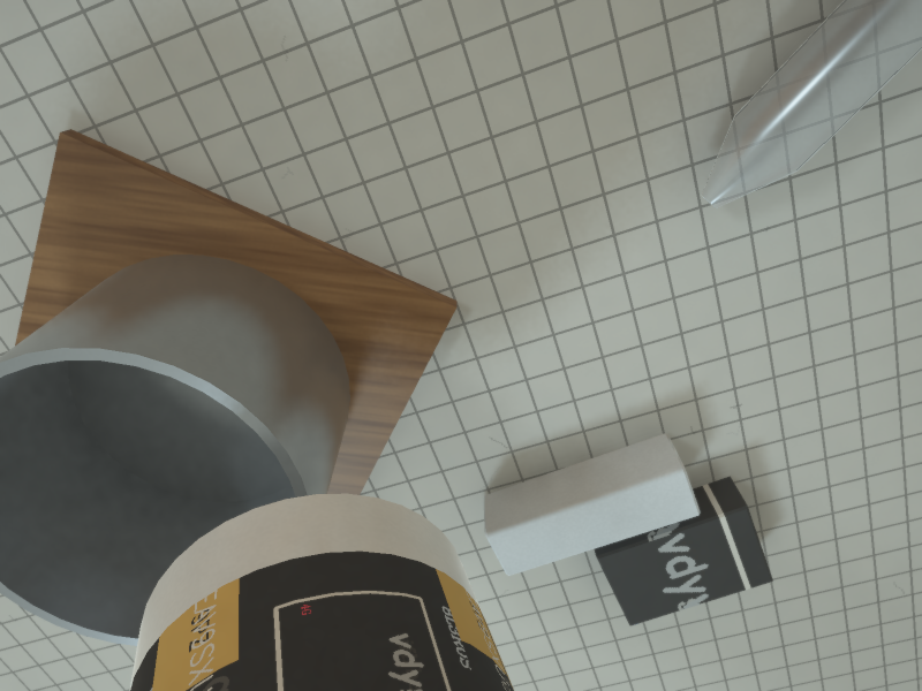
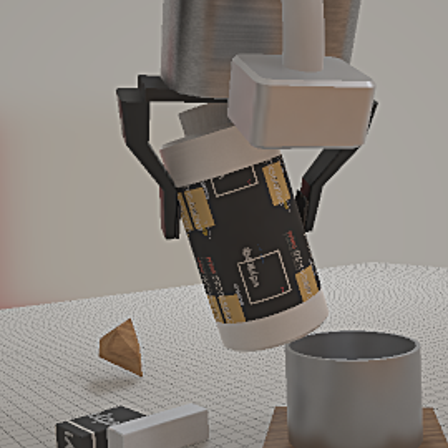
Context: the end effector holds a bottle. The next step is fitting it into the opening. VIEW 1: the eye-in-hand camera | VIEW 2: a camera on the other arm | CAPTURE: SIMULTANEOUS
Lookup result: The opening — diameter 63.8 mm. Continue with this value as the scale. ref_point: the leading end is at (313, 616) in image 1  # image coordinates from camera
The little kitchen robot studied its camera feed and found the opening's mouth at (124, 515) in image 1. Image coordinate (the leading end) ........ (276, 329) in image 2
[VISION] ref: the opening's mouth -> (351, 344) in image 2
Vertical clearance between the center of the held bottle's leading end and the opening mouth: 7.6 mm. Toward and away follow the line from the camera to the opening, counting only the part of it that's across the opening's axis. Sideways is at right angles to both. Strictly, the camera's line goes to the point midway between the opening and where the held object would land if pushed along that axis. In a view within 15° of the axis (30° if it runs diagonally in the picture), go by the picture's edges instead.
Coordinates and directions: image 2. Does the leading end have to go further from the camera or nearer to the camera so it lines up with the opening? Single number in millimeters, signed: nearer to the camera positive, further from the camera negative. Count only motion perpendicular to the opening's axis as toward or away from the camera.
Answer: 2
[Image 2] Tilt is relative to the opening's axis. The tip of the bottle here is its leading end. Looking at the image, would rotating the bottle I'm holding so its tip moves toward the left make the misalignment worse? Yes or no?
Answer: No
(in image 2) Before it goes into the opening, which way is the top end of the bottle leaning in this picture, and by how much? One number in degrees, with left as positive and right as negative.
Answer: 14.7°
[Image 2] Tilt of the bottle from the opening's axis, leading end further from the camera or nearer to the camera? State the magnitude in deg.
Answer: Further, 6.9°
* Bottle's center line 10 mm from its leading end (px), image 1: (318, 661)
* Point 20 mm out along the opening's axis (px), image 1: (66, 601)
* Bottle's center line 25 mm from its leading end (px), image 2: (262, 284)
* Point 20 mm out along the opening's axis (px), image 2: (350, 305)
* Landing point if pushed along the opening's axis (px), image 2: (277, 344)
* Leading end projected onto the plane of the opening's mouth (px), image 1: (320, 584)
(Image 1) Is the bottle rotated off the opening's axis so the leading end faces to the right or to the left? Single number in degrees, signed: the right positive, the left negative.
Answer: -14.3
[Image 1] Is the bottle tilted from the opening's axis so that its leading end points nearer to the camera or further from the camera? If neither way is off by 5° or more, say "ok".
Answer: Further
